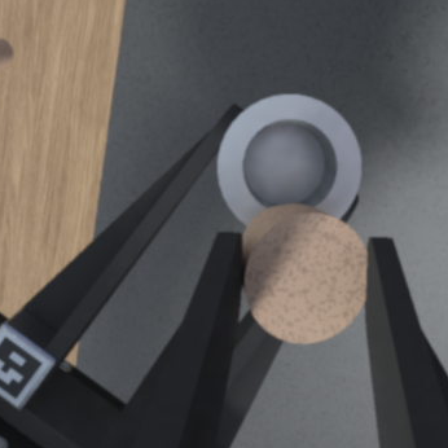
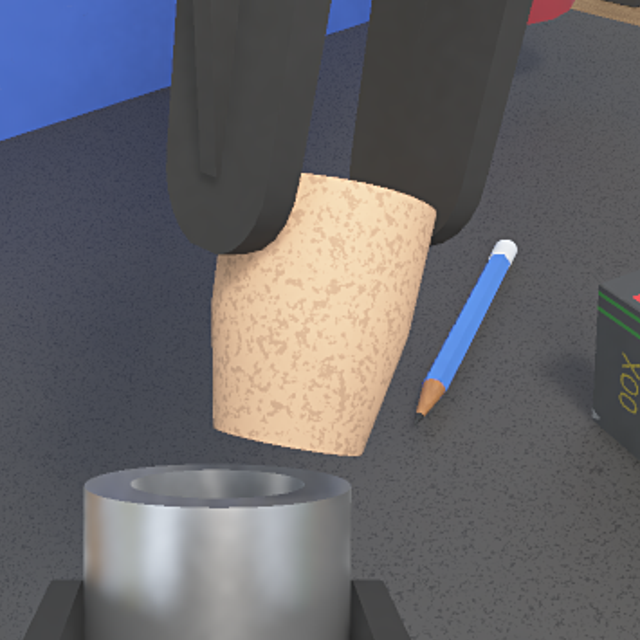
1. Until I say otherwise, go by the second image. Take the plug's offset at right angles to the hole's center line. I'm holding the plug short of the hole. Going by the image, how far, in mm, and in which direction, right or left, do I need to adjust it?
8.7 mm, left

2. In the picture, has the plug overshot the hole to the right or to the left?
It has overshot to the right.

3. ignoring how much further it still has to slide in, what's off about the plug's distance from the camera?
it's too close

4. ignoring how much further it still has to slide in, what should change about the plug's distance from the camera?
make it farther

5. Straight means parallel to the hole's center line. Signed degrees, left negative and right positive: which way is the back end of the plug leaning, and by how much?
+10°

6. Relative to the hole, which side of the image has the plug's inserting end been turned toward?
Left
